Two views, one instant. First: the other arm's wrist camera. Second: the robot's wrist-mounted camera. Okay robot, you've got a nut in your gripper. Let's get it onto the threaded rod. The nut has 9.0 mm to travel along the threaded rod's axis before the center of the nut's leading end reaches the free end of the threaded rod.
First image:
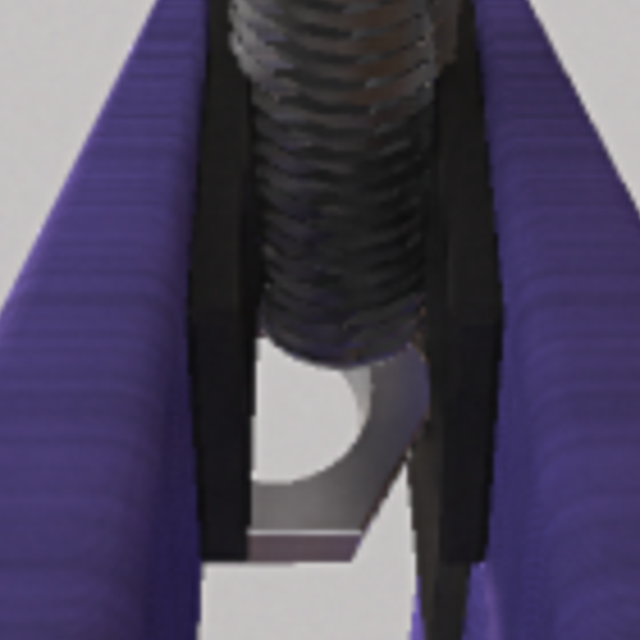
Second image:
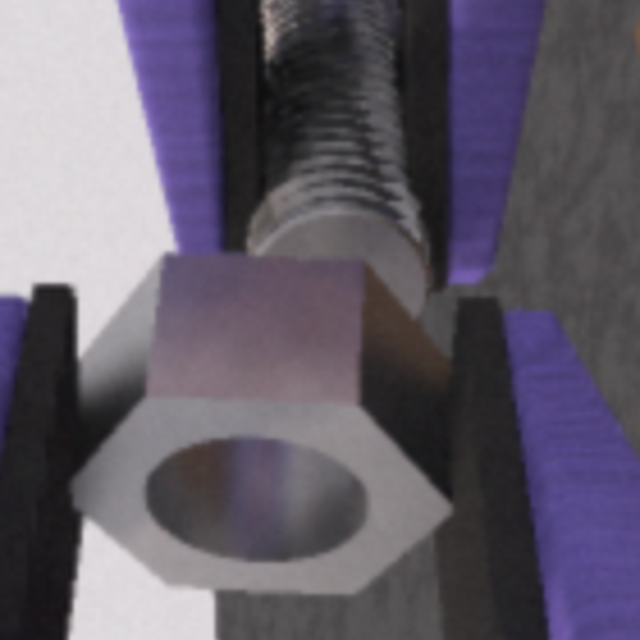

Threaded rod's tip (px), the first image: (342, 293)
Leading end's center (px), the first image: (274, 385)
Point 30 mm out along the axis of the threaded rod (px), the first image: (340, 526)
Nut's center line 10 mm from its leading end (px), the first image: (269, 423)
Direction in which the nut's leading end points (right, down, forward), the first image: [0.06, -0.38, -0.92]
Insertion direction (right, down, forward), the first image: [0.00, -0.63, -0.78]
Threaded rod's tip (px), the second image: (339, 288)
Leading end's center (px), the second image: (268, 358)
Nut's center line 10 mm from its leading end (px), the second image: (256, 499)
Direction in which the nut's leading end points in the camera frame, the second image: [0.06, -0.81, 0.59]
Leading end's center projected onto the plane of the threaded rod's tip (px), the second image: (269, 275)
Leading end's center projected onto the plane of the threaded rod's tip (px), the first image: (271, 308)

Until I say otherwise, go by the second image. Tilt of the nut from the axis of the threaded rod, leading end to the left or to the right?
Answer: Right

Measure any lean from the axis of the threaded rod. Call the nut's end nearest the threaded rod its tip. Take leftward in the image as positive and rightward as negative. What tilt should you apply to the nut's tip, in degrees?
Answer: 3.3°

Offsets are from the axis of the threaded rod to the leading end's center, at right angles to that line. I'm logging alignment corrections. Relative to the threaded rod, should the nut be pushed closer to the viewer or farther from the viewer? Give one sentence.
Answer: It should be pushed farther from the viewer.

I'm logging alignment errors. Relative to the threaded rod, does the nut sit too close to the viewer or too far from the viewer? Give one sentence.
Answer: It sits too close to the viewer.

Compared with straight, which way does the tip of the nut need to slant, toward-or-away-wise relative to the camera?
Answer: Away from the camera

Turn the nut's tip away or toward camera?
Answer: away
